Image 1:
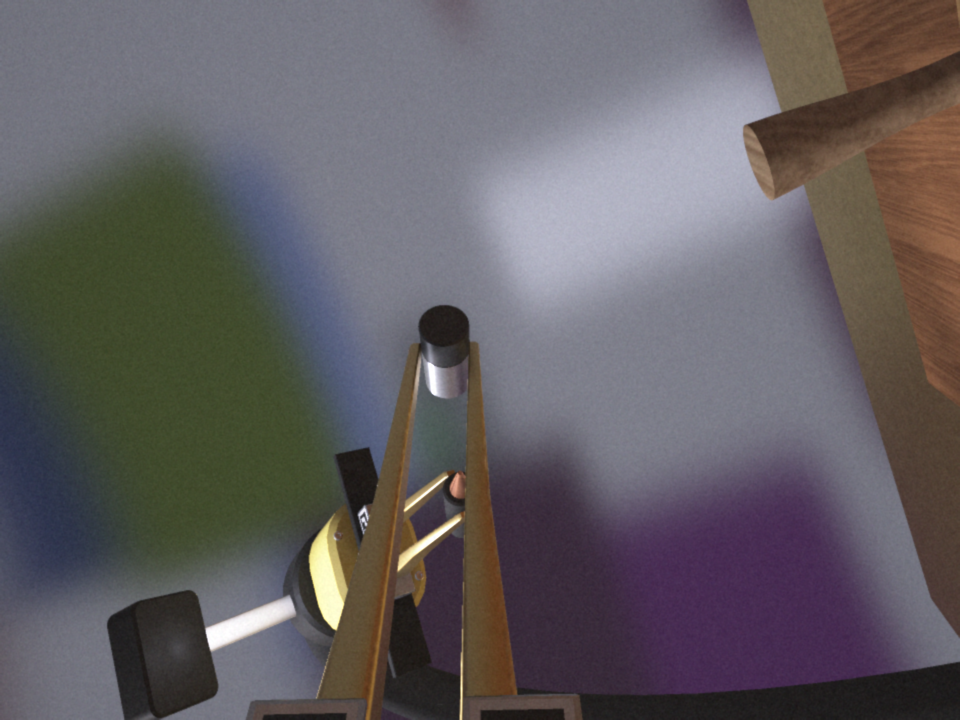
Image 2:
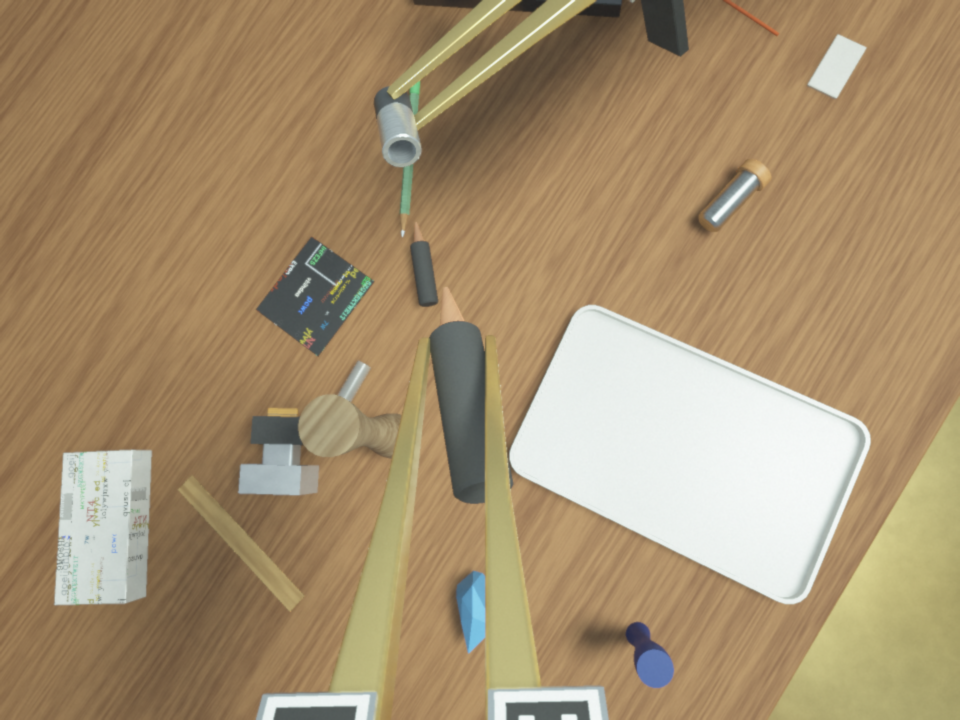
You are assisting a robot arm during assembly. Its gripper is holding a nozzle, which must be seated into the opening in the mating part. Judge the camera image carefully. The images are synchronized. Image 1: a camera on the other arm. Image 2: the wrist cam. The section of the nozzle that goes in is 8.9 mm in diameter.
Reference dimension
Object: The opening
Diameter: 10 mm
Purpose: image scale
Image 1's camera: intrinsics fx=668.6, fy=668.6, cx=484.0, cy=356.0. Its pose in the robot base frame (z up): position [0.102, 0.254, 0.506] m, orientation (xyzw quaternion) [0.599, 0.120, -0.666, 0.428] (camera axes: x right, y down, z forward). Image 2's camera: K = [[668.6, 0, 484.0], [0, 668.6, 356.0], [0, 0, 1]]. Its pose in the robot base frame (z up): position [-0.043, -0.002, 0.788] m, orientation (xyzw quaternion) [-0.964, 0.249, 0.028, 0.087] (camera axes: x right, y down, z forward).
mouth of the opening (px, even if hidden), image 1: x=448, y=379
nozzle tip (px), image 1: x=459, y=472
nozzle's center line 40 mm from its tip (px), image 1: x=461, y=505
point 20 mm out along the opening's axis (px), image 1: x=450, y=409
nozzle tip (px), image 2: x=445, y=288
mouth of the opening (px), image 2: x=402, y=151
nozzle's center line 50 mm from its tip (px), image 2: x=473, y=436
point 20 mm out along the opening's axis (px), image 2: x=409, y=189
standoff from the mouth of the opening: 65 mm
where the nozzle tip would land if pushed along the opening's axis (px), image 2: x=415, y=150
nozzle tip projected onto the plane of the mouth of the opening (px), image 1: x=453, y=391
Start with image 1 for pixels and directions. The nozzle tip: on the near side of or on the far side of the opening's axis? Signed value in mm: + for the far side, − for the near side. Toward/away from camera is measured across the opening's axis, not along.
-4
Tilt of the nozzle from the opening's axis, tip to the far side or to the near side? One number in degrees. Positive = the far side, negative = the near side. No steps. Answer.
-1
